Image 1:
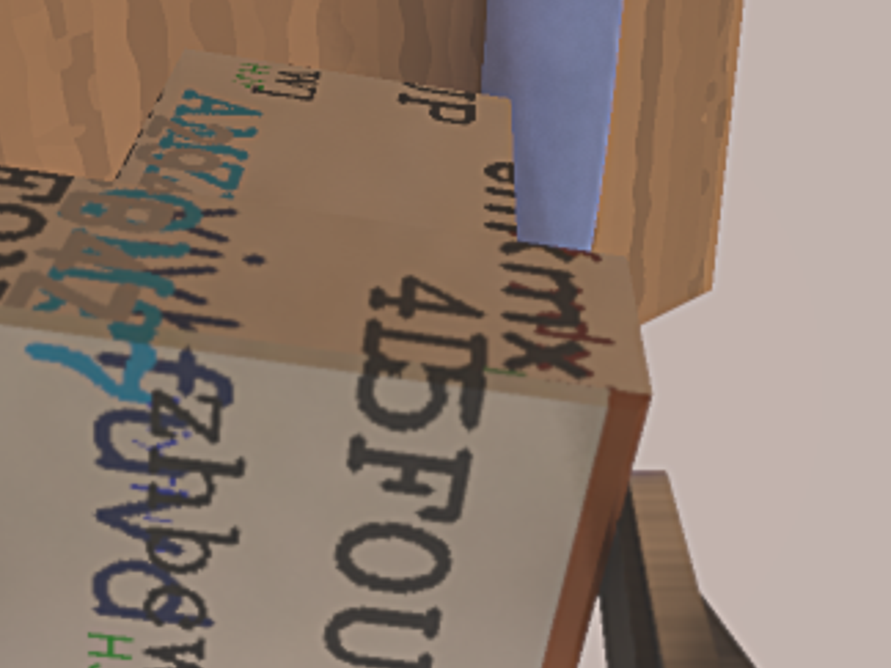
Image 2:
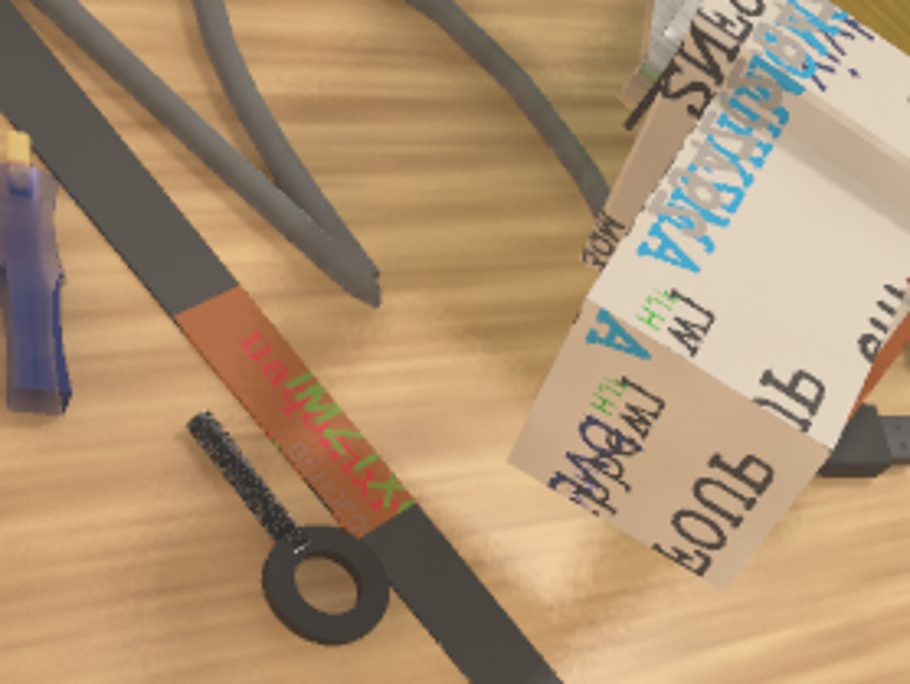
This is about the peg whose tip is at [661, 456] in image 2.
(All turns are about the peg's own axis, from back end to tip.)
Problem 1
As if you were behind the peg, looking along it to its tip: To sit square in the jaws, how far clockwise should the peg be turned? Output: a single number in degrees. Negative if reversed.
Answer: -9.2
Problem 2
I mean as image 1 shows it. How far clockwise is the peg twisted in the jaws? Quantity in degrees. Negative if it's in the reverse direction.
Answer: 9.2
